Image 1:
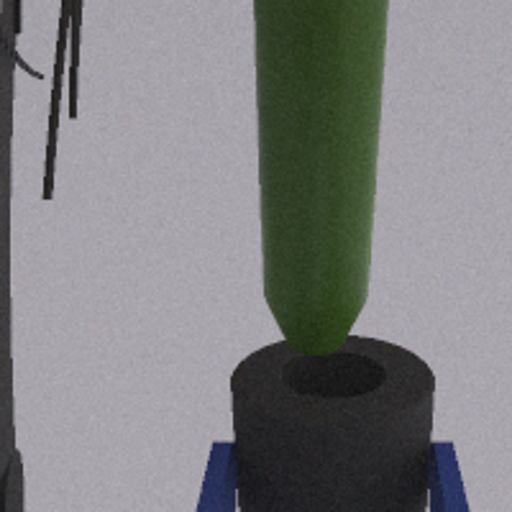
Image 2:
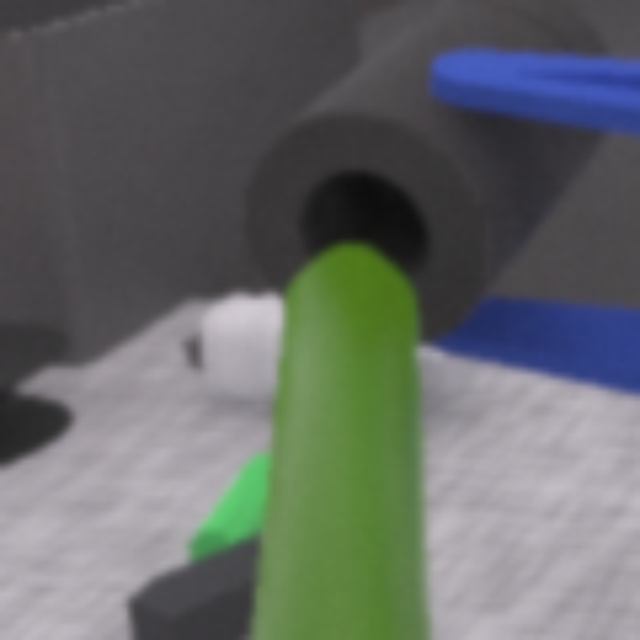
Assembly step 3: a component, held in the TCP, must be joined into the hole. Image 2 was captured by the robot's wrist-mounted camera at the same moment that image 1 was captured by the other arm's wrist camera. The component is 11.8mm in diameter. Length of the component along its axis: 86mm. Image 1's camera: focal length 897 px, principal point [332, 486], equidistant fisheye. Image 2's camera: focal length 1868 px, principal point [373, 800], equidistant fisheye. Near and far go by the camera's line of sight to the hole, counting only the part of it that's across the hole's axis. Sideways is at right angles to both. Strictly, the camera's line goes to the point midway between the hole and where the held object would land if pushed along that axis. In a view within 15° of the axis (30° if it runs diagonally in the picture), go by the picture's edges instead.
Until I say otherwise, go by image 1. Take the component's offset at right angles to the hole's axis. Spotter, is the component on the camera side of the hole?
Yes
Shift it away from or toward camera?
Away
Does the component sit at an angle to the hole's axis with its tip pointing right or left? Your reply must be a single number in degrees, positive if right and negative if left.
-1
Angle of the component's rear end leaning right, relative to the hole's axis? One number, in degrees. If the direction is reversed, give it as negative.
1
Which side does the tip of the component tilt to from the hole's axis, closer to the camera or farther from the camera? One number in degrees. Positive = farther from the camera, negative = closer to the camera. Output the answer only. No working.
21
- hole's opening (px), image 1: [332, 373]
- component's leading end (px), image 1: [315, 334]
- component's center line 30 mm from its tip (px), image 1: [319, 112]
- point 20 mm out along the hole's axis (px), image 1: [332, 214]
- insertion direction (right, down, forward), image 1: [0.00, 0.84, 0.55]
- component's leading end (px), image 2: [351, 280]
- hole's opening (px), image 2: [363, 234]
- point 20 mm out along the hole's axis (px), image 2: [276, 324]
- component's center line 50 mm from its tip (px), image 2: [343, 587]
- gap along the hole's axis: 5.7 mm
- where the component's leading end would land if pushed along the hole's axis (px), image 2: [374, 256]
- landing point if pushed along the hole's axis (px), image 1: [315, 377]
